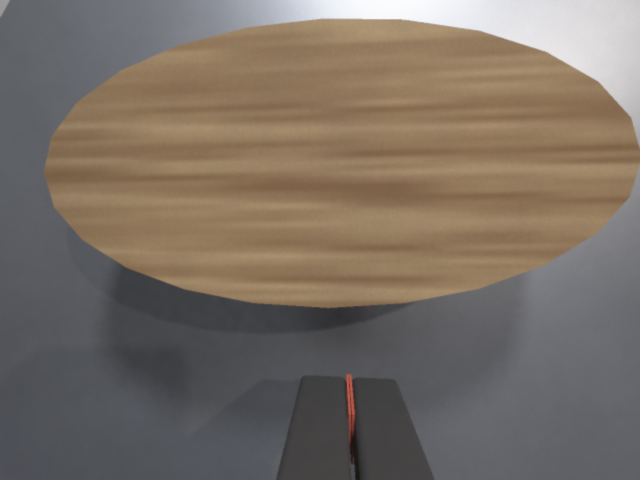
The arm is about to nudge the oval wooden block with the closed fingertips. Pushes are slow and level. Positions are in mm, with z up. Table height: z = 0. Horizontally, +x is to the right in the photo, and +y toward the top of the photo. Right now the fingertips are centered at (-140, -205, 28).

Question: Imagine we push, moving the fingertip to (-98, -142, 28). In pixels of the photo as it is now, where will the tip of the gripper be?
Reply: (493, 189)

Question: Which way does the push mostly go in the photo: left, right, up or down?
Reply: up

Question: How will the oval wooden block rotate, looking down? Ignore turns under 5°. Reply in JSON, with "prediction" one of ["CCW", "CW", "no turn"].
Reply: {"prediction": "CCW"}
